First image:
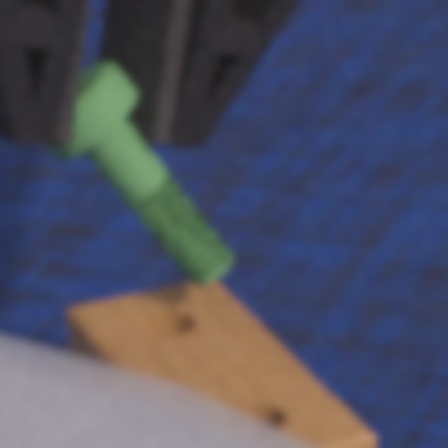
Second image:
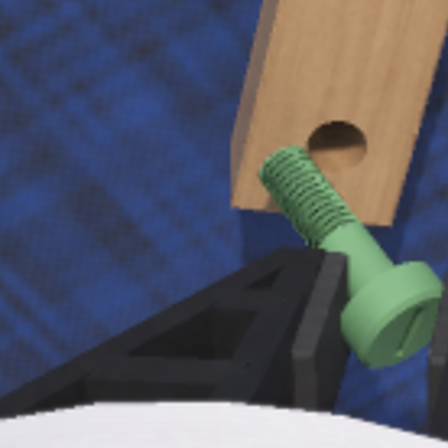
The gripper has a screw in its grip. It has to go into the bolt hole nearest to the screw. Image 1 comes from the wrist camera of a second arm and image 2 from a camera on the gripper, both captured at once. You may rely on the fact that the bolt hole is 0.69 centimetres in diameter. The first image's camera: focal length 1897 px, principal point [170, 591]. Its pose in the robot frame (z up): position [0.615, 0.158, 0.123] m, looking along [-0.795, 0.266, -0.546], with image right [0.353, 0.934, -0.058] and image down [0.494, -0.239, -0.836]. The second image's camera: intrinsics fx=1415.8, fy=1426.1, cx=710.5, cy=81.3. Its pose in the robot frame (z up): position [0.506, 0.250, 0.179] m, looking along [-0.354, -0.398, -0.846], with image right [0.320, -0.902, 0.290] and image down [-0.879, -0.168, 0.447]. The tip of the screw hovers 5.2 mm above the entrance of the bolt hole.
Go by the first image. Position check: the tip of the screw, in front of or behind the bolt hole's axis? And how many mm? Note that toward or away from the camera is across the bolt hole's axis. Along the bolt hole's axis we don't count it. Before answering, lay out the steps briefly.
The first image: leading end at [214, 270], bolt hole at [166, 324]
The second image: leading end at [281, 164], bolt hole at [336, 147]
Let g be the gap along the axis, d the offset away from the first image's camera, and s the offset to the right in the first image
s ≈ 5.9 mm
In the first image it looks 5.7 mm out along the axis: 0.91 g + 0.42 d - 0.01 s = 5.7
In the second image it looks -6.2 mm across the axis (right is positive): -0.63 d - 0.78 s = -6.2
Solving: g = 5.2 mm, d = 2.5 mm
So: 2.5 mm behind

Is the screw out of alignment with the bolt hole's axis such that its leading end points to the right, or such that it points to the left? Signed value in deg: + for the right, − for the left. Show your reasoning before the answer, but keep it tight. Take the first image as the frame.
Leading end at [214, 270]
20 mm back along its center line: [104, 135]
If it were straight, that would be at [206, 99]
The difference has a component of 104.3 px to the left
At about 9.17 px/mm, that's 104.3 / 9.17 = 11.4 mm
Its rear end leans asin(11.4 / 20) = 35° that way, so its leading end points to the right
So: 35

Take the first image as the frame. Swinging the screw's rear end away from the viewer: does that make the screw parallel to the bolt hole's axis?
no
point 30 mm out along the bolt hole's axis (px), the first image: [149, 65]
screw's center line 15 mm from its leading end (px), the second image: [353, 258]
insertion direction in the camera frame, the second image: [-0.29, -0.45, 0.85]
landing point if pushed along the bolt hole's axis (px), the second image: [279, 141]
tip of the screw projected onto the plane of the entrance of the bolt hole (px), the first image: [216, 312]

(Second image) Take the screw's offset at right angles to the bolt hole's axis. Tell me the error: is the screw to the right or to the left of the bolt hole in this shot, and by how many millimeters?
To the left, 6.3 millimeters

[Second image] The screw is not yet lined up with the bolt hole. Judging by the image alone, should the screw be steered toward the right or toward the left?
Toward the right

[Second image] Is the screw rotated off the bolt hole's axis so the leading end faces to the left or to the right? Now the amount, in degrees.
26° left

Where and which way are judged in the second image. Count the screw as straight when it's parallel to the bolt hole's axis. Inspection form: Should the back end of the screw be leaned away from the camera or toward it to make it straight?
The back end should be leaned 24° toward the camera.

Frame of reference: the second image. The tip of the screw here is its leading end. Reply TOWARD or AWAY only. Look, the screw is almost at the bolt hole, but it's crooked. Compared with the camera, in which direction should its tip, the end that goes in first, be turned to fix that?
AWAY
